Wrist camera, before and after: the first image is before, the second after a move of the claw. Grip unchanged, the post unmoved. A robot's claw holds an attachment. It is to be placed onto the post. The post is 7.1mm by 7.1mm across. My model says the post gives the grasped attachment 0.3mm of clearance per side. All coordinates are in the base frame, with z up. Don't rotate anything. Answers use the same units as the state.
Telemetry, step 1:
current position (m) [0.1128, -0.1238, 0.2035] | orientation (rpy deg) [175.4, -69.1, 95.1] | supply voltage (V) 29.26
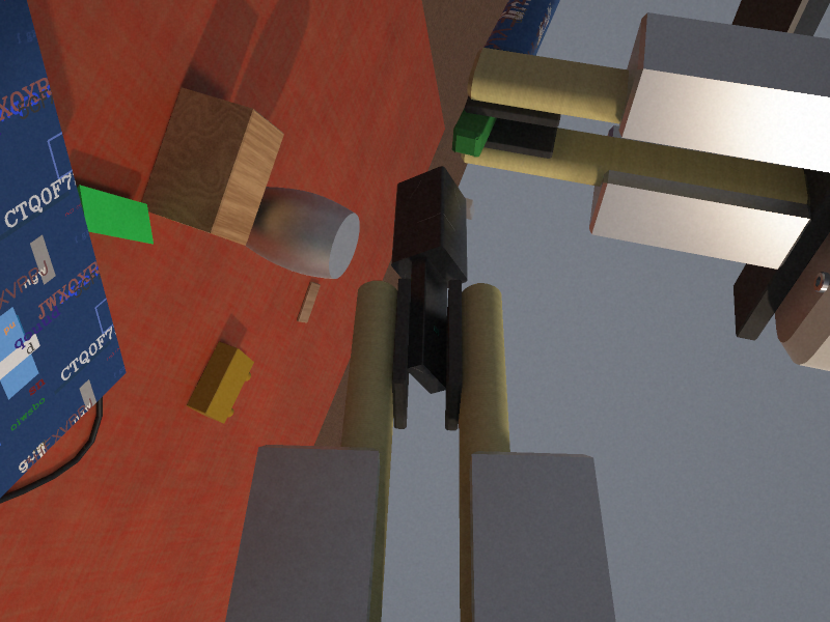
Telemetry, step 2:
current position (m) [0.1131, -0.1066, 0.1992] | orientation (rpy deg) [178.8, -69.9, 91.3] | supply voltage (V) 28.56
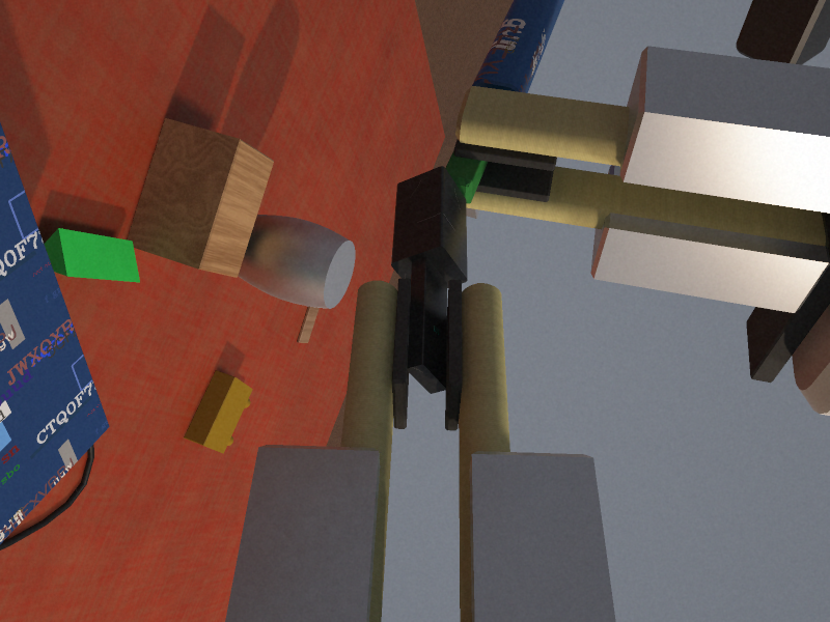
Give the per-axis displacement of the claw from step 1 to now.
[0.0003, 0.0172, -0.0043]
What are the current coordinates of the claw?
[0.1131, -0.1066, 0.1992]
